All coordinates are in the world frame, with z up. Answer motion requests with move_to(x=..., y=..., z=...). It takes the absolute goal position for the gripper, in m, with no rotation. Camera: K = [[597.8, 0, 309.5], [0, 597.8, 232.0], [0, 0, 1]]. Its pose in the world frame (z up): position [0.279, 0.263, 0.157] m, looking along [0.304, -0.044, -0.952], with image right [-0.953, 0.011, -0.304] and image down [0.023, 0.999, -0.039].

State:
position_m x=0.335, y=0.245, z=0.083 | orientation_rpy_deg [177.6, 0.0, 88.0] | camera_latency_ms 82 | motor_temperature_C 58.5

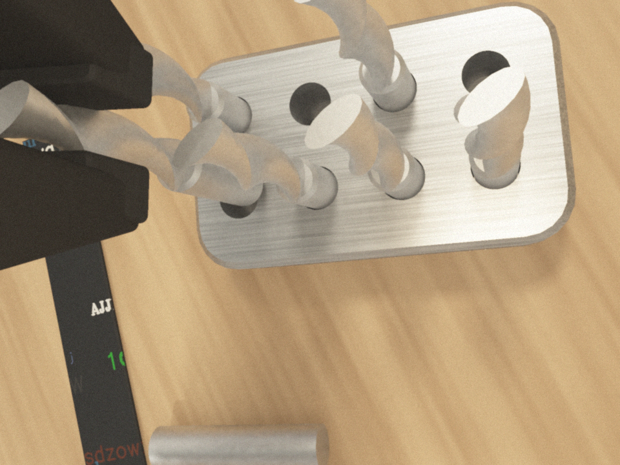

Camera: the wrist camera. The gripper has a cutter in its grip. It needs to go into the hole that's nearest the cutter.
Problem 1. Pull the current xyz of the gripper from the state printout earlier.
x=0.335, y=0.245, z=0.083
